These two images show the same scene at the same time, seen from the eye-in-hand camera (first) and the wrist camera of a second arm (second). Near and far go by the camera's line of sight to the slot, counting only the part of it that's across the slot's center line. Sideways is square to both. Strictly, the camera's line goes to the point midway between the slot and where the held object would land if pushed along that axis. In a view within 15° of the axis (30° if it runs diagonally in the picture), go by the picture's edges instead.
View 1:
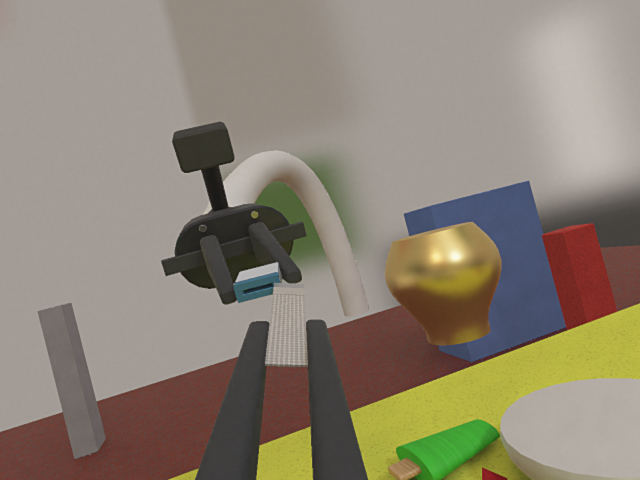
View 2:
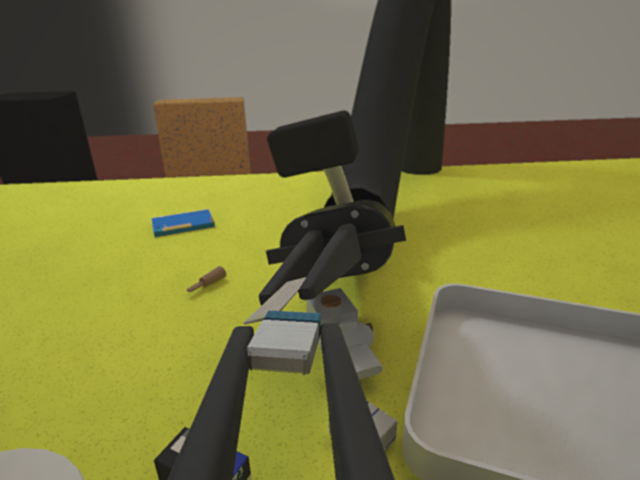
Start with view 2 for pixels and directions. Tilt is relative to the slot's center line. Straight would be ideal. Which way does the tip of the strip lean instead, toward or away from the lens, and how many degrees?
Toward the lens, 5°
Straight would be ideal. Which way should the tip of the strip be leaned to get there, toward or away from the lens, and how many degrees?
Away from the lens, 5°
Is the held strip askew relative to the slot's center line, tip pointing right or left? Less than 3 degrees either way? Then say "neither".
Left
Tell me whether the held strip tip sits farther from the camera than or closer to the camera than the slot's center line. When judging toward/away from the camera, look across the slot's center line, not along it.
Farther
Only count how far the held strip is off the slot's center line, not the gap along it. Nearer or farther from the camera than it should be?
farther
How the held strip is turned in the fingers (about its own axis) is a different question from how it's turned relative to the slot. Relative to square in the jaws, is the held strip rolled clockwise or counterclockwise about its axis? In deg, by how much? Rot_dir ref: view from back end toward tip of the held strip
4 degrees clockwise
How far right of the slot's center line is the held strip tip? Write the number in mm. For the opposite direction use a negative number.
-10.2
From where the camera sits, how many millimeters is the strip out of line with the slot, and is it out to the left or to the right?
10.2 mm, to the left
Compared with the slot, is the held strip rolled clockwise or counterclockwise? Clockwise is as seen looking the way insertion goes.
Clockwise
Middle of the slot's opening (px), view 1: (257, 288)
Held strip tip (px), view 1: (289, 284)
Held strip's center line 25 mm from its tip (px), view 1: (288, 315)
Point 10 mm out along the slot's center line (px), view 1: (256, 296)
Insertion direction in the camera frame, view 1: [-0.08, -0.15, 0.99]
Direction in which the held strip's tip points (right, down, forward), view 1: [-0.06, -0.28, 0.96]
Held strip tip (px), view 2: (259, 320)
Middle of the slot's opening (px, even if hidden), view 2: (294, 321)
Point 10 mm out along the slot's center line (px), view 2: (300, 308)
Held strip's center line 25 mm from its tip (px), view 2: (280, 298)
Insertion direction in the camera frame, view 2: [-0.13, 0.27, -0.95]
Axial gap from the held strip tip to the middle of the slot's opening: 1.6 mm
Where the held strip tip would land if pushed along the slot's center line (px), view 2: (258, 322)
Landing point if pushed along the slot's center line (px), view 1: (289, 283)
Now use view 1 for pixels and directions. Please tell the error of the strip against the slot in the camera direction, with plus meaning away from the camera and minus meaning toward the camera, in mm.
-2.9 mm
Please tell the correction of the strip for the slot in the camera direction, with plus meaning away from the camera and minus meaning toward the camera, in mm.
+2.9 mm
